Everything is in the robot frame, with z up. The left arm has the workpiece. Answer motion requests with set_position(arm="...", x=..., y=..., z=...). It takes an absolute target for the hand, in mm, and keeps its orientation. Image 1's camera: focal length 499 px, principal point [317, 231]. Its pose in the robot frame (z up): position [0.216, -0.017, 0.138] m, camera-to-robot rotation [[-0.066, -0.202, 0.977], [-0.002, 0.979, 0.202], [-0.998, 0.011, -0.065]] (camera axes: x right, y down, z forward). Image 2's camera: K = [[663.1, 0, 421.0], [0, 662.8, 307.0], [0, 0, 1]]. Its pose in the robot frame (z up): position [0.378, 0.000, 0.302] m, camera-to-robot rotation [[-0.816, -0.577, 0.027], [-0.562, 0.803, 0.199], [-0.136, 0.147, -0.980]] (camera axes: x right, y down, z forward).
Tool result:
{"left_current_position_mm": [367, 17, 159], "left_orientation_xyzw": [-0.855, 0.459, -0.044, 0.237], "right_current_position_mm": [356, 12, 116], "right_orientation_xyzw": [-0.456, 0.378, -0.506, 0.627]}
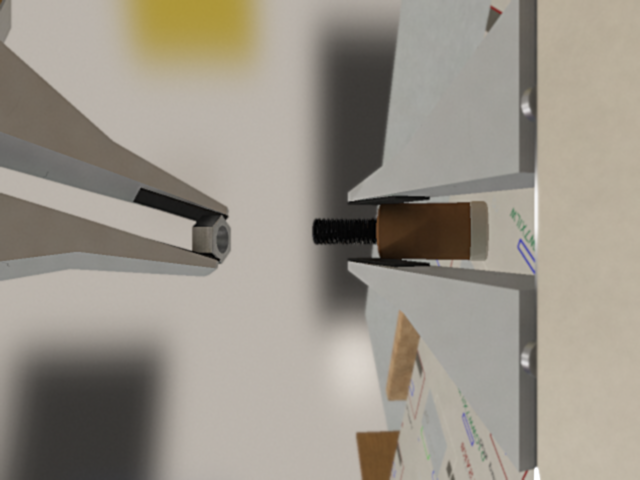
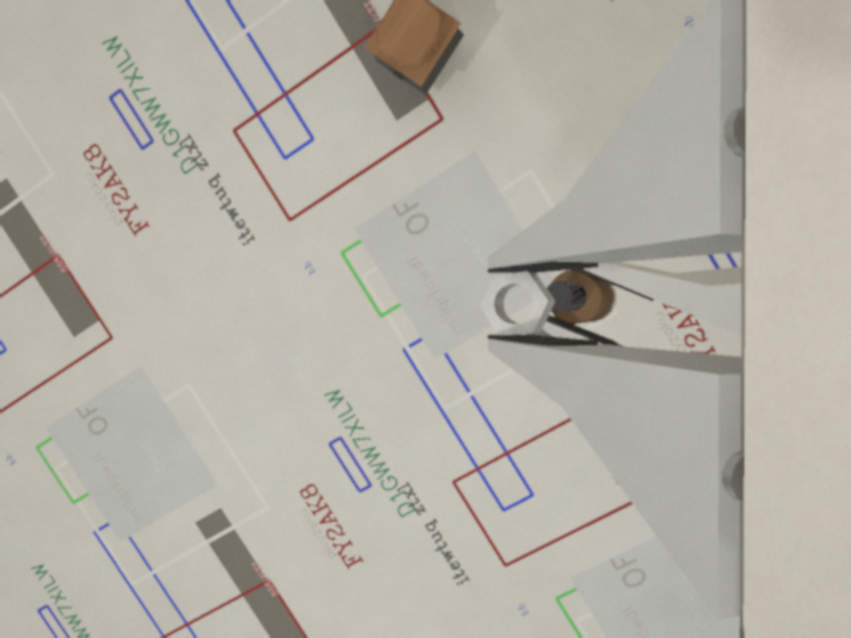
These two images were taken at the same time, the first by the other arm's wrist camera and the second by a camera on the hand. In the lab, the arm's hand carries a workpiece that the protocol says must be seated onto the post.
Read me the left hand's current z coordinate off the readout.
159
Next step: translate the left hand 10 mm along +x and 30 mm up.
set_position(arm="left", x=377, y=17, z=189)
